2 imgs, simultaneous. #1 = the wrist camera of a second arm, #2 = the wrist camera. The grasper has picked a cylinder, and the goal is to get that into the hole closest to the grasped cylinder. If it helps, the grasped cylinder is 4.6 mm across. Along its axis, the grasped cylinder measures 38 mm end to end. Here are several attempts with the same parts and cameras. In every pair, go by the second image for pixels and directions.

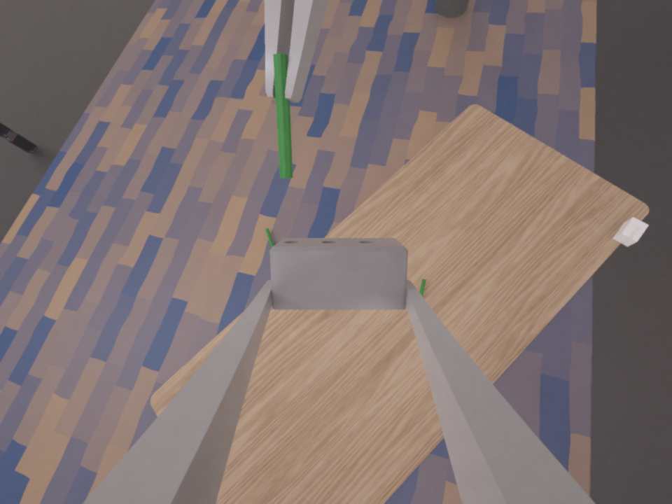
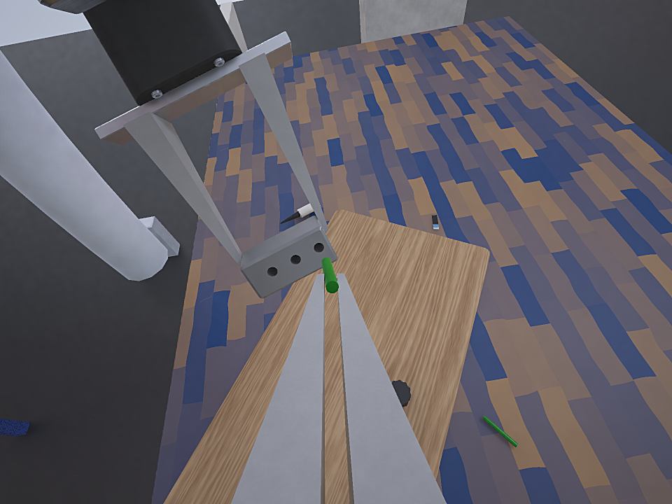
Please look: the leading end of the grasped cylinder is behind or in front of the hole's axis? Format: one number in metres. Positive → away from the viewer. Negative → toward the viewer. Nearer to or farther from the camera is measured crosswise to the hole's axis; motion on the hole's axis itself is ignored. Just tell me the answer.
-0.002

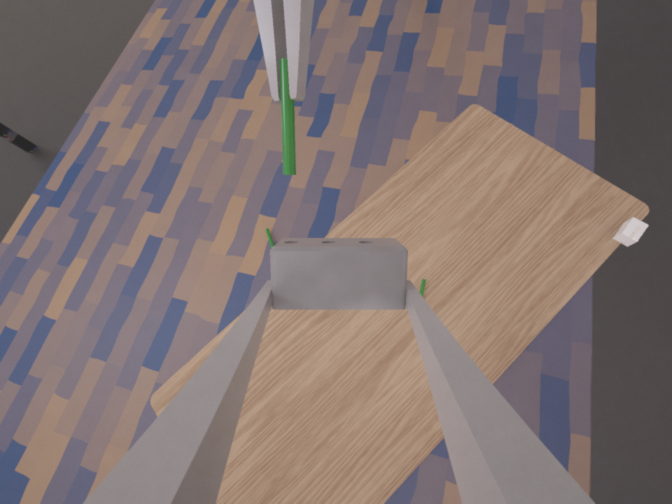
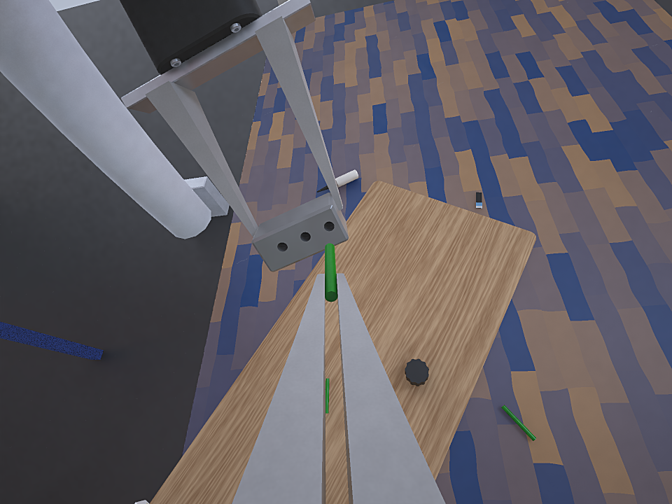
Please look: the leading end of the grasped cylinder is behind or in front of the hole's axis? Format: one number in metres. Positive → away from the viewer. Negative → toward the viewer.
0.000

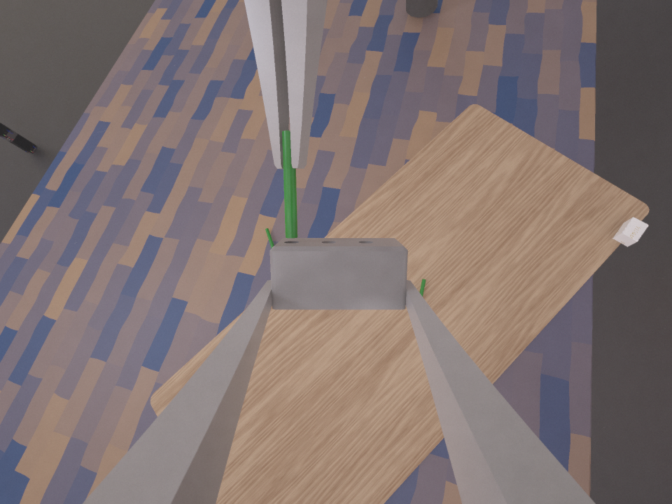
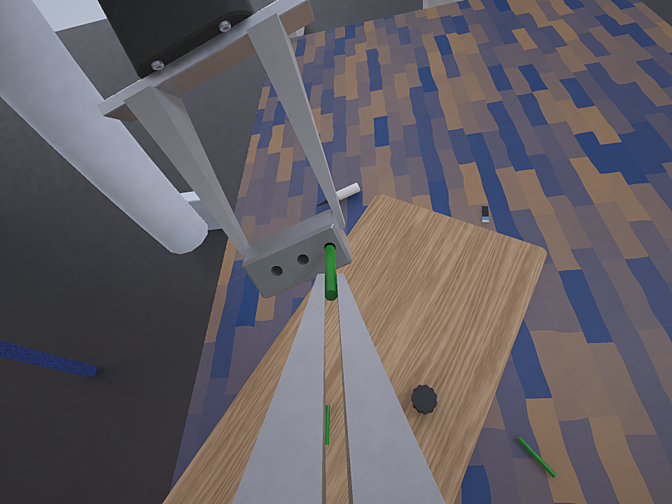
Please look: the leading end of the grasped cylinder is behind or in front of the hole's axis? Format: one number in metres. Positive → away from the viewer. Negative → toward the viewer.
0.000
